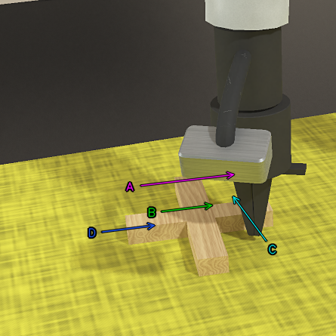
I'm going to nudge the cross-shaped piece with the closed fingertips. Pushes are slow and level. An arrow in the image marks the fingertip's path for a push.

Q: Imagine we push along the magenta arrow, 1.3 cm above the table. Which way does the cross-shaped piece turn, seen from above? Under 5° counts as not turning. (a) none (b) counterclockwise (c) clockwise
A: c
